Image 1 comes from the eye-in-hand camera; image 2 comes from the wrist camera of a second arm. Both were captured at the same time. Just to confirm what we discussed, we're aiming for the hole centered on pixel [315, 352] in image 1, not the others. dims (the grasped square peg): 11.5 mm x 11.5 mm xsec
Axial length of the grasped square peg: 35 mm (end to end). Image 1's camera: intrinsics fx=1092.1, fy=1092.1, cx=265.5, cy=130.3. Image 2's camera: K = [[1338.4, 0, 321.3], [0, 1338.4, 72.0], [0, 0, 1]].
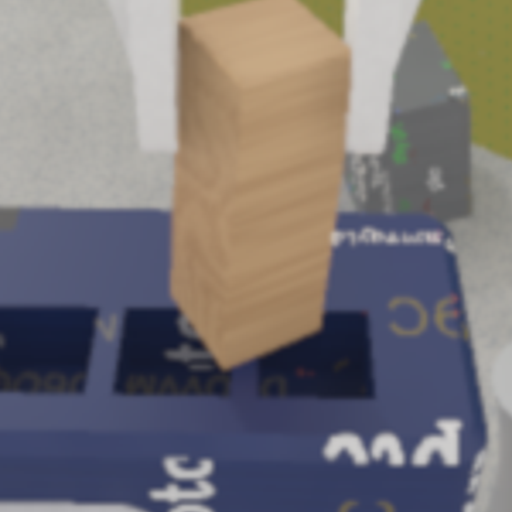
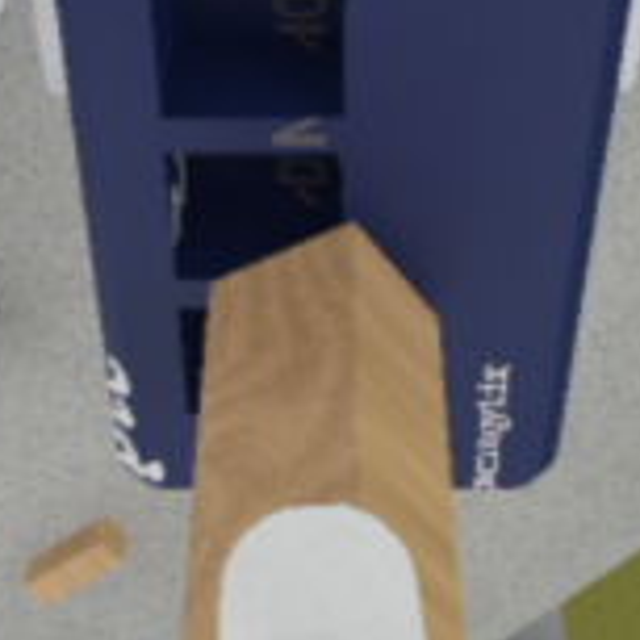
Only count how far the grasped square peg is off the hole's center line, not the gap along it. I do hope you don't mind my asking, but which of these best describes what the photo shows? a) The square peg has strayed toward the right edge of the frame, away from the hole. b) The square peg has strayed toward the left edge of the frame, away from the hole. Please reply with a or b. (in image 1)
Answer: b
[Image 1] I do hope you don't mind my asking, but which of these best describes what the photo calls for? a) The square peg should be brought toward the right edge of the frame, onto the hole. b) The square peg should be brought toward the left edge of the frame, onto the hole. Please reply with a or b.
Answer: a
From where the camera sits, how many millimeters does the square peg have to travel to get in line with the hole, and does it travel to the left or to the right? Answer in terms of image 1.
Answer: 7.5 mm, to the right
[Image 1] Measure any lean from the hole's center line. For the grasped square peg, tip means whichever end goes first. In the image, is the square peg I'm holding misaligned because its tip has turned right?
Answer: No
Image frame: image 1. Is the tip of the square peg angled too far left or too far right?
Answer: Too far left
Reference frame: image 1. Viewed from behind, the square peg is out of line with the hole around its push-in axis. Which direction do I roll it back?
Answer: Clockwise
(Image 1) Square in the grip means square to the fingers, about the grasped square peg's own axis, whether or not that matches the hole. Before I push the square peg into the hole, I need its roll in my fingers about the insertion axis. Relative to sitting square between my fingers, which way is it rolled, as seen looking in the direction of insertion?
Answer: Counterclockwise
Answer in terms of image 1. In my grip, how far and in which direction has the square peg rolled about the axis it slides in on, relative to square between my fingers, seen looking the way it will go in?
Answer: 31° counterclockwise
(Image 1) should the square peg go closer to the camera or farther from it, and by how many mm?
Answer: closer to the camera, 4.5 mm
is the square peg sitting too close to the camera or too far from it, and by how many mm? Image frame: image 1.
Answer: too far from the camera, 4.5 mm
